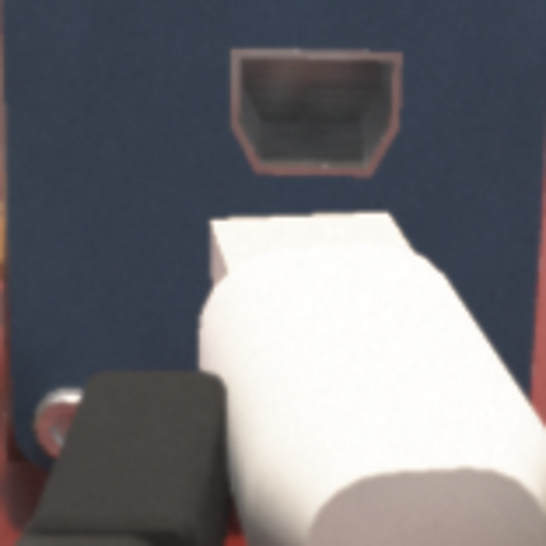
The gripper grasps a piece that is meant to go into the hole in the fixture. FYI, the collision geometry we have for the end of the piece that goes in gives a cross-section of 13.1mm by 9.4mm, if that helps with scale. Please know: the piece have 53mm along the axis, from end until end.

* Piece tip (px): [300, 276]
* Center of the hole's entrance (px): [315, 113]
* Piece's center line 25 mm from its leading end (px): [349, 384]
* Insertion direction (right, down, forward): [-0.05, -0.37, 0.93]
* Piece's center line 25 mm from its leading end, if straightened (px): [306, 400]
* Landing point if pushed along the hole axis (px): [292, 140]
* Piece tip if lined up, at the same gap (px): [327, 244]

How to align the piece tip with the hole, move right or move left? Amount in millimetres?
2.1 mm right

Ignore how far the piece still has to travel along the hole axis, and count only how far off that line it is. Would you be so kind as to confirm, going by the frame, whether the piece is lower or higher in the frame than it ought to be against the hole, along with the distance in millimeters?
Lower, 2.5 mm

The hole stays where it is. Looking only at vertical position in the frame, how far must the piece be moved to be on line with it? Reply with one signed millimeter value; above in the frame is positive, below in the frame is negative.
+2.5 mm

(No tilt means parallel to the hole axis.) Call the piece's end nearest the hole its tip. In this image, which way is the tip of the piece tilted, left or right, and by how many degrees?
Left, 6 degrees

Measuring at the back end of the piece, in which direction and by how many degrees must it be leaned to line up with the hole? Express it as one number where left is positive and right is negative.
+6°

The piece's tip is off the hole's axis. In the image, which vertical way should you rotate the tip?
Up

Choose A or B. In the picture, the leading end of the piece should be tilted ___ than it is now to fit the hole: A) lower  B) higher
B
